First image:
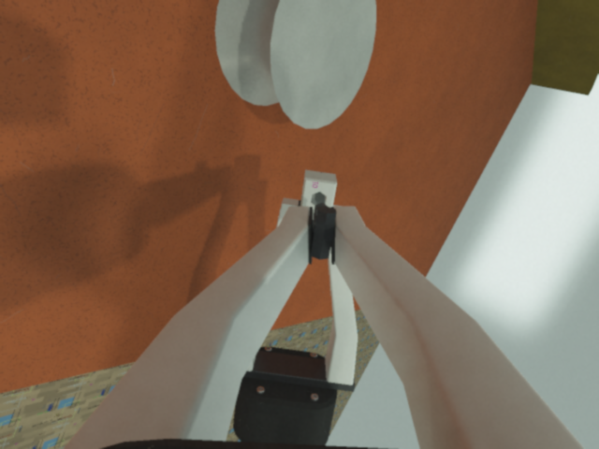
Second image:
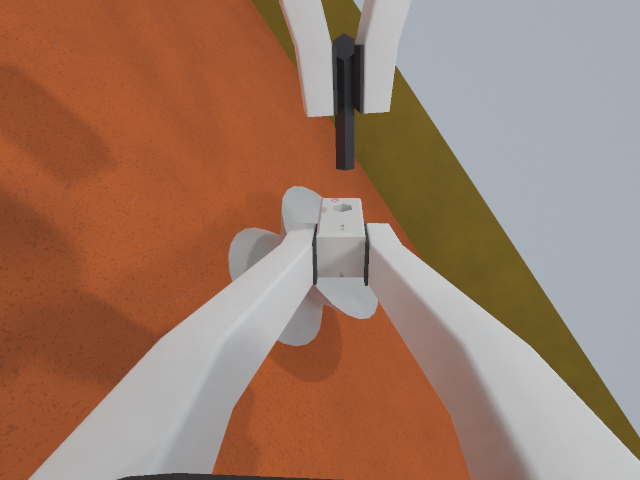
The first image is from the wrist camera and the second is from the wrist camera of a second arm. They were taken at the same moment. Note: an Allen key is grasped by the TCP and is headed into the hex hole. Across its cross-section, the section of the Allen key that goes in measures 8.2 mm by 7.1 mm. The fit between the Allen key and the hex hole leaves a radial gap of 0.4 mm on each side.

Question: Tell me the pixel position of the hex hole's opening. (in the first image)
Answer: (318,199)
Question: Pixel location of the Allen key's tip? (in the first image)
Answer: (321,209)
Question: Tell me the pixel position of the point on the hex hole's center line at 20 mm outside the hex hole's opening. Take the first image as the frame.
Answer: (318,212)
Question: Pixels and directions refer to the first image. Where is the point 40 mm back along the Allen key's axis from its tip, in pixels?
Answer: (321,243)
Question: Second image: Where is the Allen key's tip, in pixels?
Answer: (345,168)
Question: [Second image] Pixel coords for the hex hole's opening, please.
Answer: (341,207)
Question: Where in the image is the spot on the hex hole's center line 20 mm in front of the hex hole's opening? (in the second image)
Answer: (342,160)
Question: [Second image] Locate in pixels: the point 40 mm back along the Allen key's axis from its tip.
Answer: (343,54)
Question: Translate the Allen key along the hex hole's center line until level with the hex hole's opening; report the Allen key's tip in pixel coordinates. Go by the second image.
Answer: (344,206)
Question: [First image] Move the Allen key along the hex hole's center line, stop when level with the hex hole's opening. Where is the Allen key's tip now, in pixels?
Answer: (320,199)
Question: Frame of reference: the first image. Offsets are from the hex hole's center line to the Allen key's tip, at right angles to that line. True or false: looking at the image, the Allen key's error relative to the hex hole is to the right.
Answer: True
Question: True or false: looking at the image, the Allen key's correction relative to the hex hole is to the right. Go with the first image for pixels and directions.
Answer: False
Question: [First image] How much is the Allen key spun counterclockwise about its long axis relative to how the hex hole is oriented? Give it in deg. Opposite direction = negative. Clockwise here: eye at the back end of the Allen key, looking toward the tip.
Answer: 1.1
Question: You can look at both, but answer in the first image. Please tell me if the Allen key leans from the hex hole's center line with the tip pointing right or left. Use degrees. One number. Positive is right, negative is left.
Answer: 1.1
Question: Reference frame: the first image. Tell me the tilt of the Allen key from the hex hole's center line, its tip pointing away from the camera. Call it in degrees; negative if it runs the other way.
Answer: 1.0
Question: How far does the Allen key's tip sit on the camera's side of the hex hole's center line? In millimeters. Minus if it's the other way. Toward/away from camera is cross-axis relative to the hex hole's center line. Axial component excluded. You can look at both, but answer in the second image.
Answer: -0.3
